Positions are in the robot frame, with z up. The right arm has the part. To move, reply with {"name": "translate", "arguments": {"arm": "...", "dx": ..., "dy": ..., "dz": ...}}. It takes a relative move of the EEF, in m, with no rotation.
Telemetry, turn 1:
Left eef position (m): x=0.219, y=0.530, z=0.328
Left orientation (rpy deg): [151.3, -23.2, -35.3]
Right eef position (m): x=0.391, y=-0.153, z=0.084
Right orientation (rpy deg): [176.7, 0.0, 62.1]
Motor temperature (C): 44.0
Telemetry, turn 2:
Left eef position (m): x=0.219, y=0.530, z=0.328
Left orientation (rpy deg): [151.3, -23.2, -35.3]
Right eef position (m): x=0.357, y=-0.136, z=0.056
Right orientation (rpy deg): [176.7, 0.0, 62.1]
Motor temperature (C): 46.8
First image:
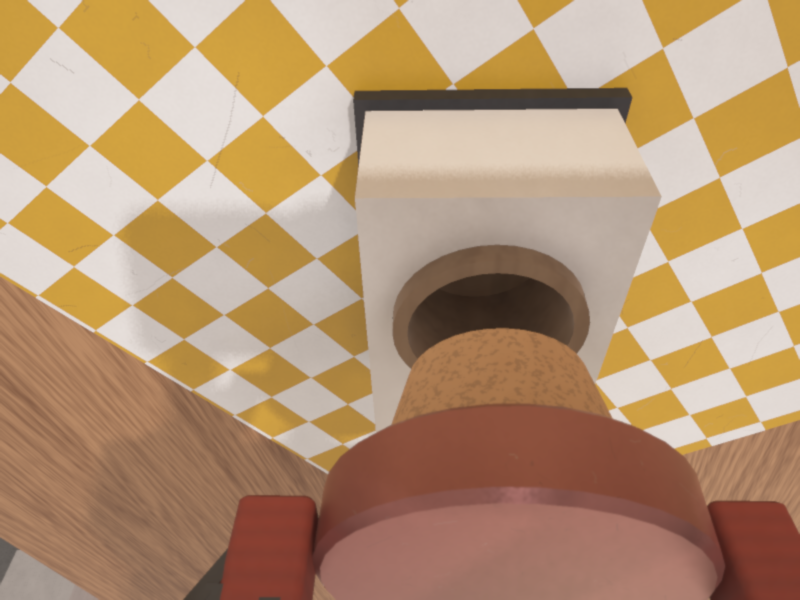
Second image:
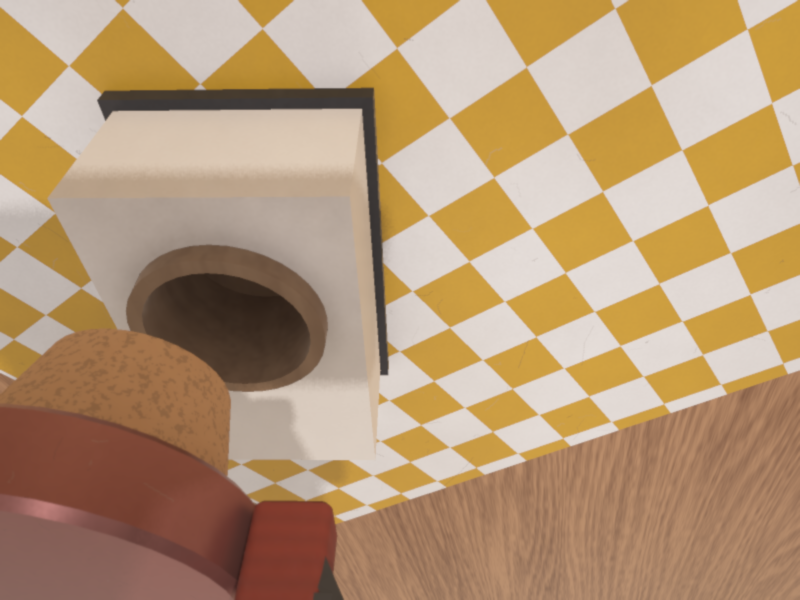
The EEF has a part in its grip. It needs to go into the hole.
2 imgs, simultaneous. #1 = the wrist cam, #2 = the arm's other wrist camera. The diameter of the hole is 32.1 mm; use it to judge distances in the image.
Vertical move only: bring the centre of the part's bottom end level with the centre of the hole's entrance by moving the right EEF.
{"name": "translate", "arguments": {"arm": "right", "dx": 0.000, "dy": 0.000, "dz": -0.025}}

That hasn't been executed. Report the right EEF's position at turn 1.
x=0.391, y=-0.153, z=0.084

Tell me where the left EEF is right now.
x=0.219, y=0.530, z=0.328
